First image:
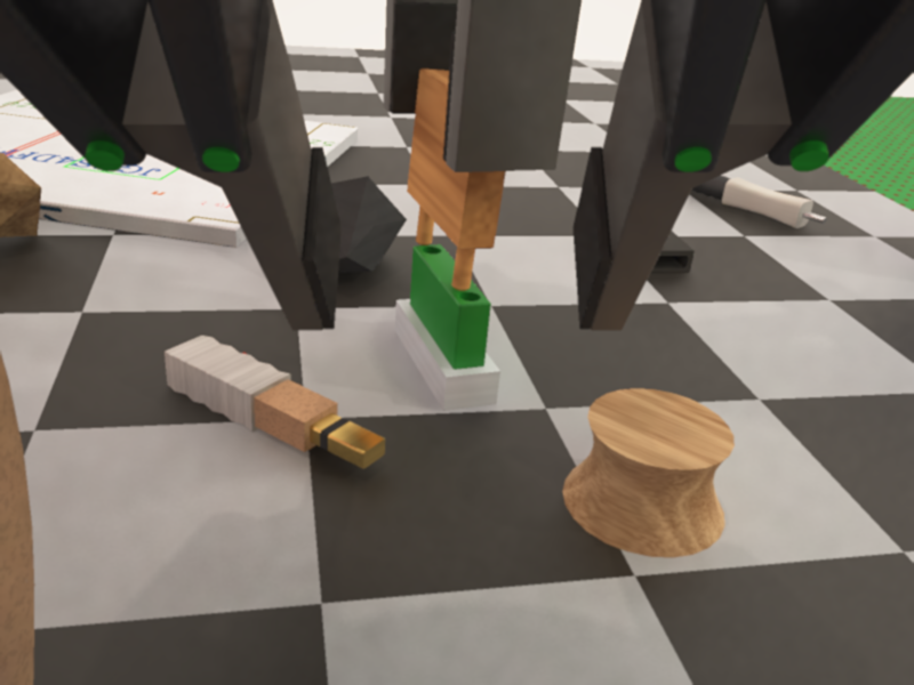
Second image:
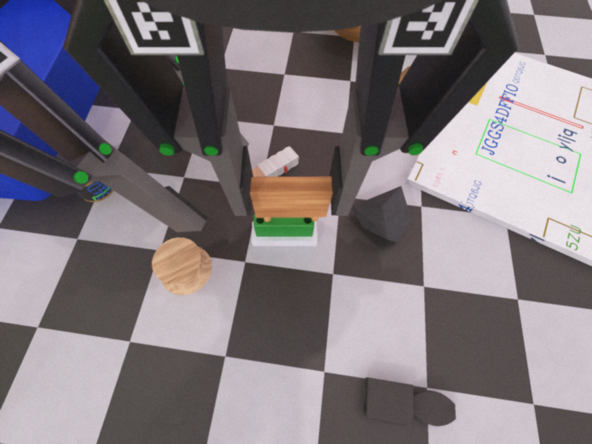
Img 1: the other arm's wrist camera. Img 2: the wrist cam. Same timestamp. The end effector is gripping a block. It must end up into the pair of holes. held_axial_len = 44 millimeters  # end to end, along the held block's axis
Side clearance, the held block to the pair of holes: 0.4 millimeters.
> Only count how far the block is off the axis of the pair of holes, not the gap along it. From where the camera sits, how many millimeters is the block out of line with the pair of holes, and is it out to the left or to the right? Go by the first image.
2.3 mm, to the left

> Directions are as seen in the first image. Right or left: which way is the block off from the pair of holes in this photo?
It's off to the left.

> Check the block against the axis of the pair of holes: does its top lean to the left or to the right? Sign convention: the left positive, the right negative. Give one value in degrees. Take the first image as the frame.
-3.0

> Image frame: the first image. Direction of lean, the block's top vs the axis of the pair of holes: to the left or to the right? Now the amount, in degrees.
Right, 3.0°

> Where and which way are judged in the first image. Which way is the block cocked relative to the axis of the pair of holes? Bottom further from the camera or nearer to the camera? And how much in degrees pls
Nearer, 1.1°

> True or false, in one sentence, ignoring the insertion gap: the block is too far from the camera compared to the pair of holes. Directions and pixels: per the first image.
True, it is too far from the camera.

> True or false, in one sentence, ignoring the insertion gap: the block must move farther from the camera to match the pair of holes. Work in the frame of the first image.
False, it must not move farther from the camera.

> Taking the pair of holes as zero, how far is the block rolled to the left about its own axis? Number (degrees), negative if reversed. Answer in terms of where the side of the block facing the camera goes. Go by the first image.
-0.3
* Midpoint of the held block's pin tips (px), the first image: (441, 264)
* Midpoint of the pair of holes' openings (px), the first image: (449, 272)
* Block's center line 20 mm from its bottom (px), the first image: (451, 188)
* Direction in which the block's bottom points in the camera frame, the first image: [-0.13, 0.88, 0.45]
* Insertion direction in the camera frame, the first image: [-0.08, 0.88, 0.47]
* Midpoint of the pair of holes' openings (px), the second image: (283, 219)
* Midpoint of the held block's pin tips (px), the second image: (291, 218)
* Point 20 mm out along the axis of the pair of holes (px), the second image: (283, 204)
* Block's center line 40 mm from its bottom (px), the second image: (291, 188)
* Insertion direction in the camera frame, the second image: [0.00, 0.42, 0.91]
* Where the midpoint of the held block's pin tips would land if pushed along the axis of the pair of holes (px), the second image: (291, 218)
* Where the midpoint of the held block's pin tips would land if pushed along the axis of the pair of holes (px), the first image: (440, 265)
